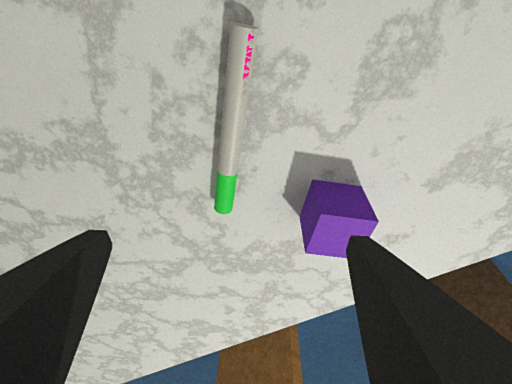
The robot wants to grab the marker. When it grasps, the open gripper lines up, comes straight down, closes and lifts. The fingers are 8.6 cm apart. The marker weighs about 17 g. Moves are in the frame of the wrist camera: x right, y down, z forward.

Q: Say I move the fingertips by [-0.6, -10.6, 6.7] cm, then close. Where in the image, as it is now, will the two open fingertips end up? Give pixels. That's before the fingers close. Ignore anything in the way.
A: [159, 43] and [301, 46]

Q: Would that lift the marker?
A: Yes
